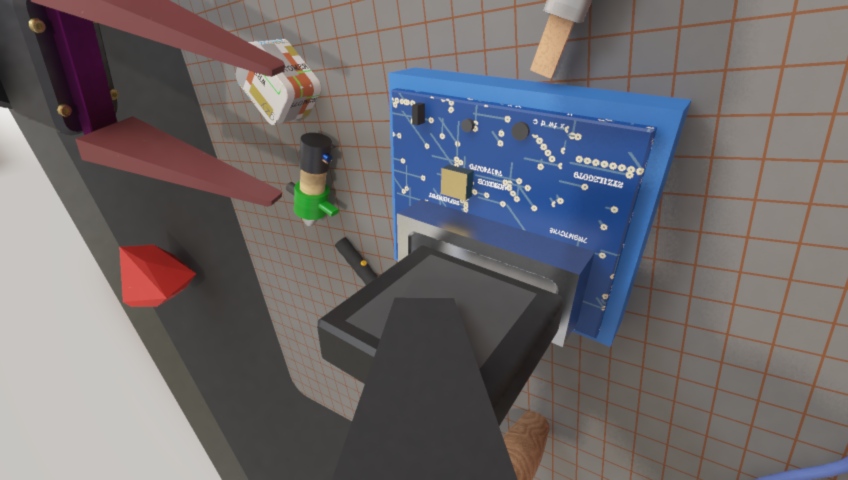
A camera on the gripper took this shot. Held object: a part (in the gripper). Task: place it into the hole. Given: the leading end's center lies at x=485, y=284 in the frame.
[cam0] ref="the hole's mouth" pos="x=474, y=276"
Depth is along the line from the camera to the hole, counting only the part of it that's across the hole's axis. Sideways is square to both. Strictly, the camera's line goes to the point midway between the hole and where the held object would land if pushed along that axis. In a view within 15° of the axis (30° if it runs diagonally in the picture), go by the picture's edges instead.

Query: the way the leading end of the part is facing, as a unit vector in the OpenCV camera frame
[0.57, -0.41, 0.71]

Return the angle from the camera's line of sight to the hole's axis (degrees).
43°

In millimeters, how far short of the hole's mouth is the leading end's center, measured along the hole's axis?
0.2 mm

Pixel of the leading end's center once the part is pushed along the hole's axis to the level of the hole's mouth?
x=485, y=284

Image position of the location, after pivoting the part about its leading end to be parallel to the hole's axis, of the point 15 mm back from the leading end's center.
x=463, y=306

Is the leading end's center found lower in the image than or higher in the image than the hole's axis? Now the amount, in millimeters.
Lower, 4.8 mm

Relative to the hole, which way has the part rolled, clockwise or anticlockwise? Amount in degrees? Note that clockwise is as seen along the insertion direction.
0°
